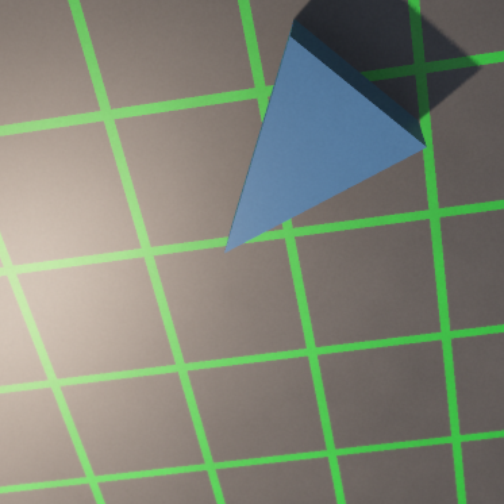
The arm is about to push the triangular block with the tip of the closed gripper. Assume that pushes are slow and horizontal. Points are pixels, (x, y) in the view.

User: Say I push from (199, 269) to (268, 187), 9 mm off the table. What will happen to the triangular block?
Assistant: It slides along with almost no turn.
